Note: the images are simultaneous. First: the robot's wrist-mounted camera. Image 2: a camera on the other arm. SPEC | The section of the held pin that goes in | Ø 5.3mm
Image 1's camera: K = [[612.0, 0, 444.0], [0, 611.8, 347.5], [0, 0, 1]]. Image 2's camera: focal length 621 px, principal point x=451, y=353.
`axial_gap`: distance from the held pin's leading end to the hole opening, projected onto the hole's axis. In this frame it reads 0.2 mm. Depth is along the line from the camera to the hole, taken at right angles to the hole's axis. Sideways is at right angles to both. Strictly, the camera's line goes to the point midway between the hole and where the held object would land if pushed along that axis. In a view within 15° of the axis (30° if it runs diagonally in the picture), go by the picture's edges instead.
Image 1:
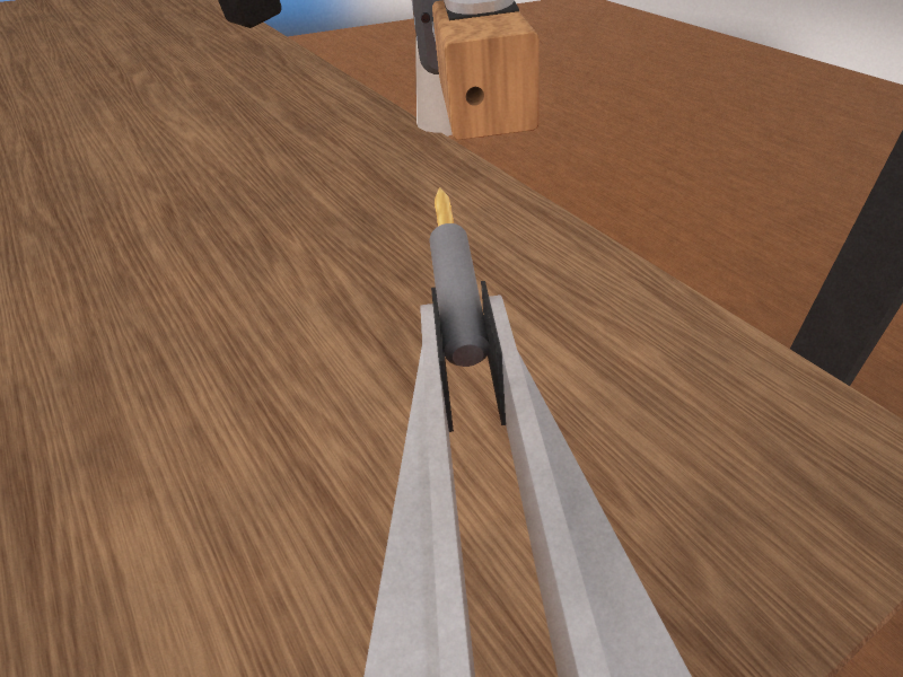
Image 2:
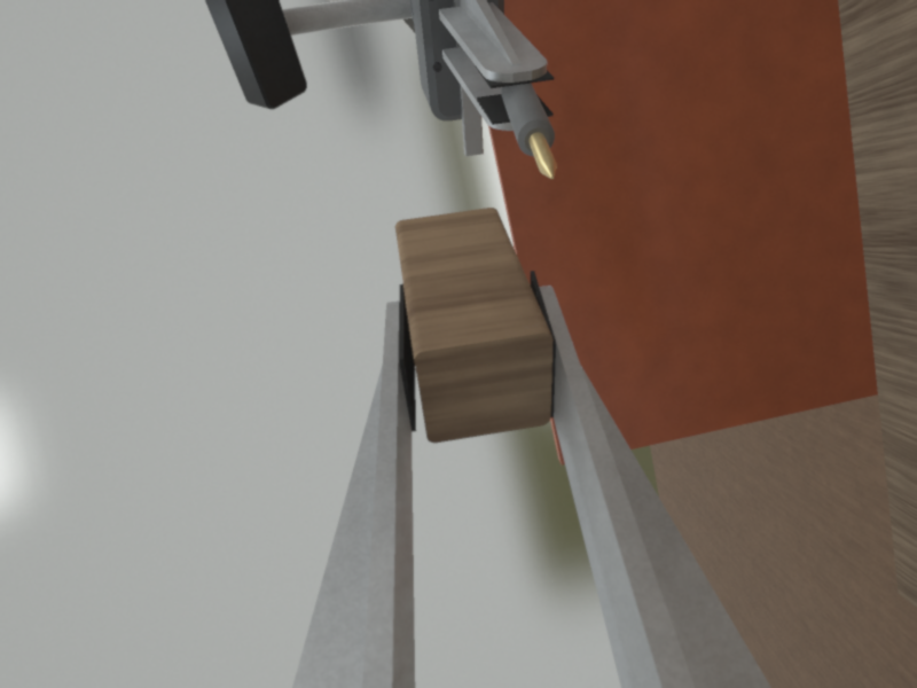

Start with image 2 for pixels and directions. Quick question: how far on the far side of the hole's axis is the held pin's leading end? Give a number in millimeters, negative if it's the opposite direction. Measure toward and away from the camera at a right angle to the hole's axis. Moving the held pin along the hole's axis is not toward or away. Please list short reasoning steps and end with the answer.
Image 2: tip at x=552, y=177, hole at x=453, y=237
Image 1: tip at x=439, y=188, hole at x=474, y=96
Let g be the gap along the axis, d the offset away from image 2's camera, and s the offset to the right in image 2
s ≈ 33.3 mm
In image 2 it looks 8.3 mm out along the axis: 0.5 g - 0.85 d + 0.15 s = 8.3
In image 1 it looks 23.8 mm out along the axis: 0.32 g + 0.55 d + 0.77 s = 23.8
Solving: g = 0.5 mm, d = -3.6 mm
Answer: -3.6
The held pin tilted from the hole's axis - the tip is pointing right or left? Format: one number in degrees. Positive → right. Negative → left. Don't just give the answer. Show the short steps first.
Tip at x=552, y=177
50 mm back along its center line: x=528, y=118
If it were straight, that would be at x=514, y=119
The difference has a component of 12.5 px right
At about 2.94 px/mm, that's 12.5 / 2.94 = 4.3 mm
Its tail end leans asin(4.3 / 50) = 5° that way, so its tip points left
Answer: -5
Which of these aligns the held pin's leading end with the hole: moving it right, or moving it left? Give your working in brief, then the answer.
Tip at x=552, y=177, hole at x=453, y=237
Gap along the axis ≈ 0.2 mm
Pushed straight in, it lands at x=552, y=178
Its miss has a component of 114.8 px right
Scale that way ≈ 3.44 px/mm
Offset = 114.8 / 3.44 = 33.4 mm
Answer: left
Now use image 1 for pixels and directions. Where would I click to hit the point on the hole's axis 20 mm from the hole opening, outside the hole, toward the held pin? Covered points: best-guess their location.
x=482, y=117
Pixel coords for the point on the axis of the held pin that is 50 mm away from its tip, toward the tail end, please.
x=454, y=276
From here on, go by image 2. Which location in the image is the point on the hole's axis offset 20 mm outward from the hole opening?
x=444, y=208
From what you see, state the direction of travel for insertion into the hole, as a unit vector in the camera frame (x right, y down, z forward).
[0.14, 0.63, -0.77]
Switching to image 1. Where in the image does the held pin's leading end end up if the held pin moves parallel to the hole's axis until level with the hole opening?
x=439, y=188
